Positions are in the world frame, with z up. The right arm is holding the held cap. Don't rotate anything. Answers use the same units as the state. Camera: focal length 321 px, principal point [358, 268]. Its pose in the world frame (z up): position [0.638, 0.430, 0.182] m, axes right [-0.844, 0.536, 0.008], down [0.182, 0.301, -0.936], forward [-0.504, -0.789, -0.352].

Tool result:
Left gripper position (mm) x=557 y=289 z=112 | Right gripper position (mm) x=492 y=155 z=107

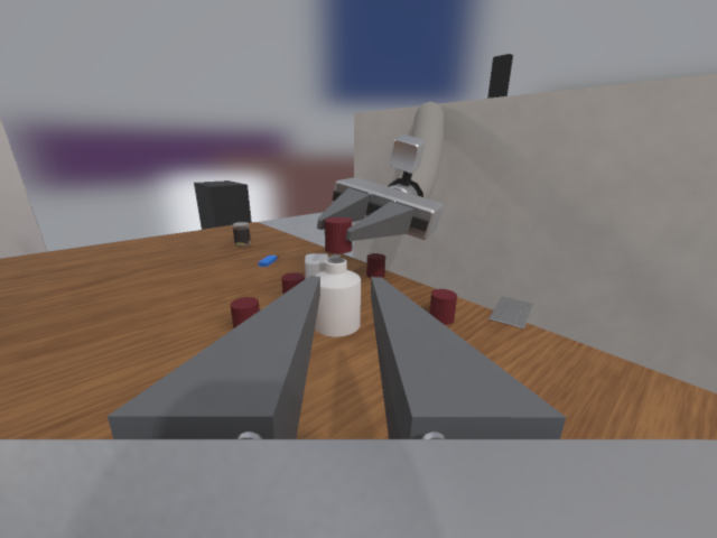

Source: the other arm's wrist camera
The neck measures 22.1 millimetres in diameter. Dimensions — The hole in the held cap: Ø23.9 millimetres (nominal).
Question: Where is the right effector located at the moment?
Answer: x=492 y=155 z=107
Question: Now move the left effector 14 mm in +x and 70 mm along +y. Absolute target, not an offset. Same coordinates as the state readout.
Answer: x=571 y=359 z=112
